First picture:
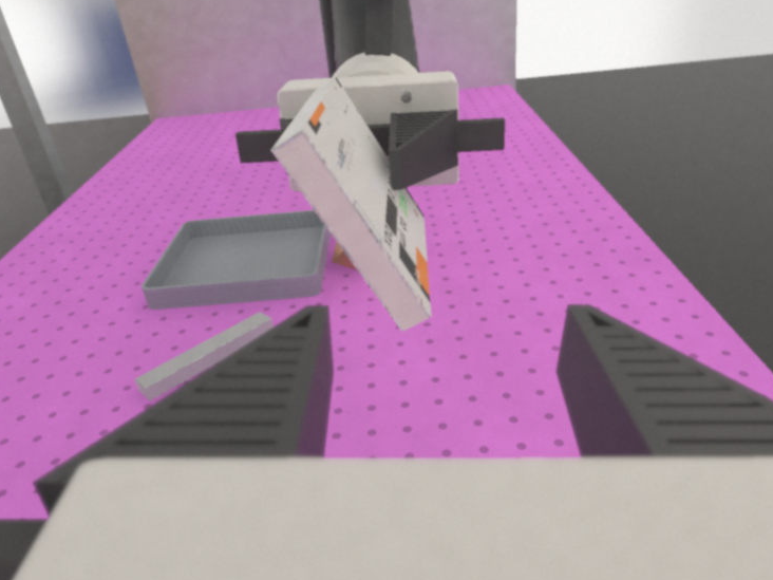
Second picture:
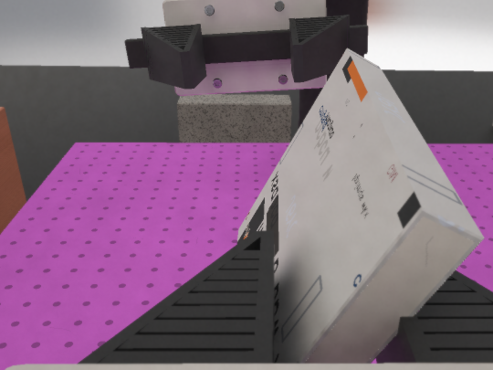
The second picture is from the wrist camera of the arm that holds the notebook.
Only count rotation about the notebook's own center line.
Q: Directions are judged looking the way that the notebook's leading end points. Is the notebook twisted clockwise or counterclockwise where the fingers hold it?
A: clockwise
